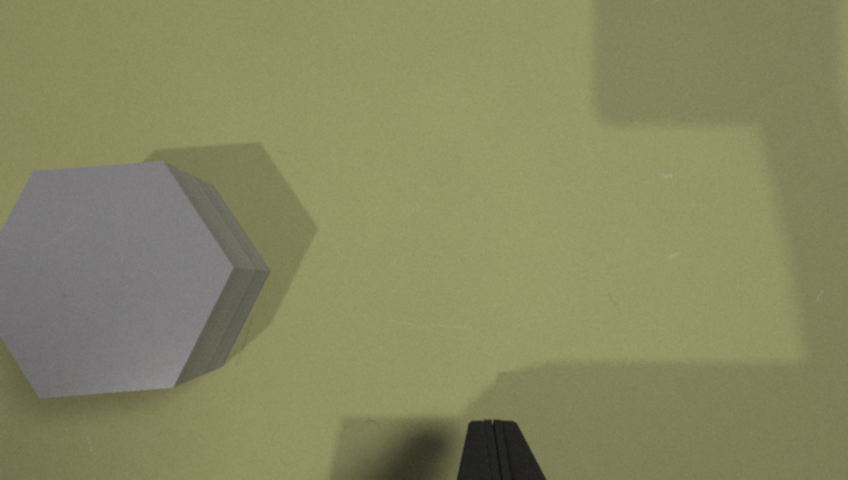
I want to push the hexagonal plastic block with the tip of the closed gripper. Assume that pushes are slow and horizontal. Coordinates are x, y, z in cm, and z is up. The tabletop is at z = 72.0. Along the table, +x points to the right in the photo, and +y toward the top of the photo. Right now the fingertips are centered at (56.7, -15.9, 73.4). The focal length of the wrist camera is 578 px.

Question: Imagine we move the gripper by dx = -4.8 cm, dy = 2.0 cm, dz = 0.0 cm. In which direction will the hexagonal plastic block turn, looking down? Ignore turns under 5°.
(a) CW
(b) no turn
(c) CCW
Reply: b
